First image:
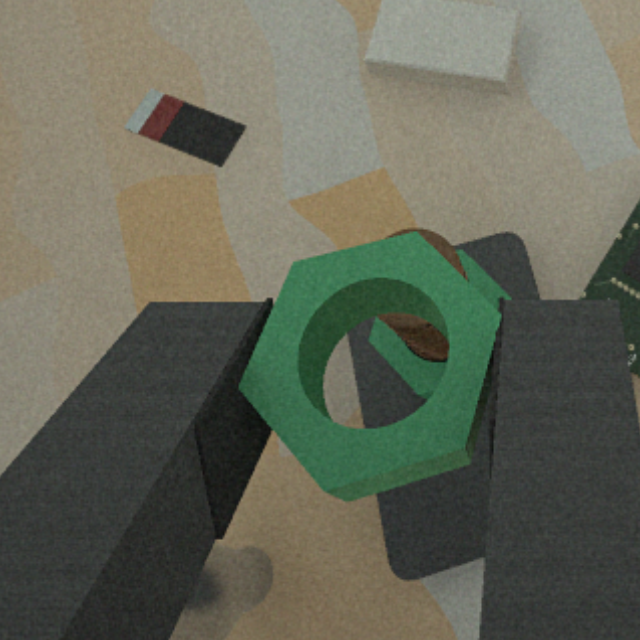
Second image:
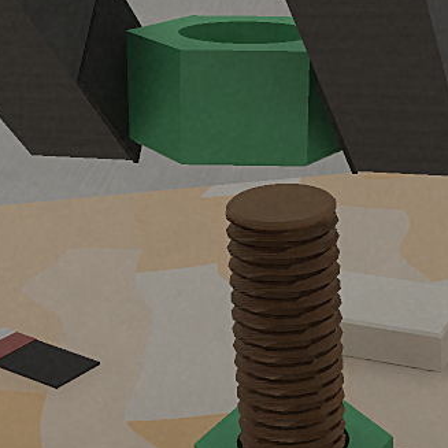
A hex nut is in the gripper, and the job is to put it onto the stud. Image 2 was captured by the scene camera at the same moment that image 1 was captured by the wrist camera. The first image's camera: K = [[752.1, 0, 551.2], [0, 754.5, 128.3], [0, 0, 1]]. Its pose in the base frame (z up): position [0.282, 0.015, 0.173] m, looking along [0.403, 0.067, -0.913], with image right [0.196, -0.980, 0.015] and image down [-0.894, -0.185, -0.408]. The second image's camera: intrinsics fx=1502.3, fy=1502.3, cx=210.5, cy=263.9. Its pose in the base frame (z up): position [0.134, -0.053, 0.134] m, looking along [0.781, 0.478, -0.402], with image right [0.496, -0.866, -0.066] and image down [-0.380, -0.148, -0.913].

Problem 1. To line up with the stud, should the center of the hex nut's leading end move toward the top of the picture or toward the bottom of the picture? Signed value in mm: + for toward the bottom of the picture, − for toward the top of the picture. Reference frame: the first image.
-17

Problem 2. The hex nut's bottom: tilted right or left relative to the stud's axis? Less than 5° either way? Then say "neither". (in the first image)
neither

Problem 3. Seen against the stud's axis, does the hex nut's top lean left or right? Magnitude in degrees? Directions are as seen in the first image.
Right, 2°

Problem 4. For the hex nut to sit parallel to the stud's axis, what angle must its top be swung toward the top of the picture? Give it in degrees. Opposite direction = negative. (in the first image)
-7

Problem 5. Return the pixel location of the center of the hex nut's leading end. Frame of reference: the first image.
(390, 377)

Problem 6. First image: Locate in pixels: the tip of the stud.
(411, 275)

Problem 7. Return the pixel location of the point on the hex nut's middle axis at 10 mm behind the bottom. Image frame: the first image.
(378, 357)

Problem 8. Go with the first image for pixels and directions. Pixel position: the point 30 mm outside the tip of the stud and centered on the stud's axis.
(372, 216)

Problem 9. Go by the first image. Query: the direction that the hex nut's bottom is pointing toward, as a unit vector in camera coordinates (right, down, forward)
[-0.05, 0.51, 0.86]

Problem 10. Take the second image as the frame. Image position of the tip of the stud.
(280, 202)

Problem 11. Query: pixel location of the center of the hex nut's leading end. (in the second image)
(245, 140)

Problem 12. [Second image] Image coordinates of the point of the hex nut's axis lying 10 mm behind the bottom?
(246, 61)

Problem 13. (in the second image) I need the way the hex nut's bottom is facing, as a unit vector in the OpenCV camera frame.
[-0.01, 0.95, 0.31]

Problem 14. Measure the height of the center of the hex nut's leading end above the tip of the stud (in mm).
15 mm

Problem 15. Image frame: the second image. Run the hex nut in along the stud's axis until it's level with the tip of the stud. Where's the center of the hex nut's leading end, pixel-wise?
(251, 249)

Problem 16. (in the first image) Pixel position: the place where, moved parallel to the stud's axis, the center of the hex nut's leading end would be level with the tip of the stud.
(408, 388)
